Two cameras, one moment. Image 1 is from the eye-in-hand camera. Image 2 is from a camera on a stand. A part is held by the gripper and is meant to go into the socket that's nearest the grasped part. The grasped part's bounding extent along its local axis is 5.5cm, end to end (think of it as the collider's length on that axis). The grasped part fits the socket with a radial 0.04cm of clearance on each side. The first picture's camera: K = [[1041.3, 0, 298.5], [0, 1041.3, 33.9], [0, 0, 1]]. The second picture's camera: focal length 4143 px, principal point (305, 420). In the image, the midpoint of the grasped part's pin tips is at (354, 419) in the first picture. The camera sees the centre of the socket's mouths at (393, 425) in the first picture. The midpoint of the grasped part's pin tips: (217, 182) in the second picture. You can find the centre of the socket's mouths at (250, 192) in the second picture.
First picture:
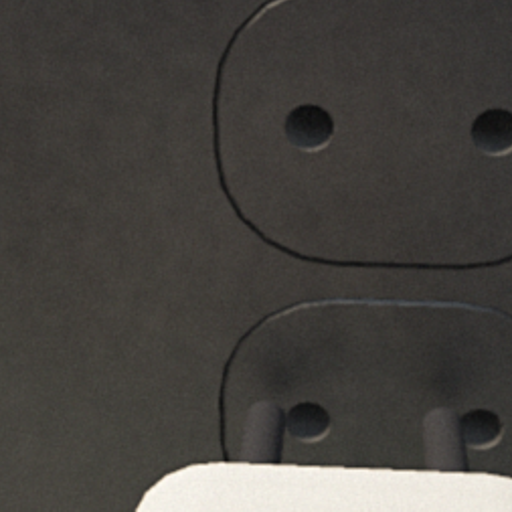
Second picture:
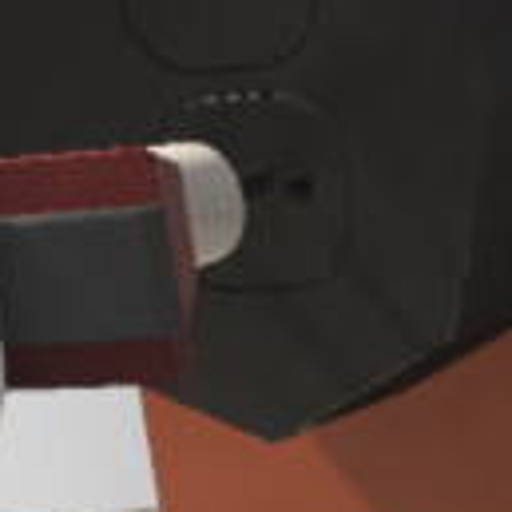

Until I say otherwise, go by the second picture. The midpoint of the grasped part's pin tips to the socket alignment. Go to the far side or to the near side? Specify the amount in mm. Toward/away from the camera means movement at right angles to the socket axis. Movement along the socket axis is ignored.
near side, 3.9 mm
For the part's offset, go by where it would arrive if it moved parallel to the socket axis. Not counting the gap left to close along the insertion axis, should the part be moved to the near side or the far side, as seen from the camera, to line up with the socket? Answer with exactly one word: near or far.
near
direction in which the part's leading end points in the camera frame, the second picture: [0.58, -0.23, 0.78]
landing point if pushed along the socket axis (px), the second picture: (226, 179)
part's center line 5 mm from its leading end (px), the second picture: (198, 188)
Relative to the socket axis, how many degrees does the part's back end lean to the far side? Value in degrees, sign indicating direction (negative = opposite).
0.0
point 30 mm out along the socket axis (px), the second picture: (132, 230)
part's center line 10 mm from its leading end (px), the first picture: (352, 481)
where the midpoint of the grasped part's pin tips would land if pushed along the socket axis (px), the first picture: (354, 406)
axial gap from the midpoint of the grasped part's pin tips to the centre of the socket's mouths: 2.3 mm
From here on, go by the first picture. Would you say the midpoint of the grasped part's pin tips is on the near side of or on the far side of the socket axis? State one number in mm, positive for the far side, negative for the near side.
-2.4
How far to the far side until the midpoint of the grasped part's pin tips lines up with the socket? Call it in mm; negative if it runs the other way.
2.4
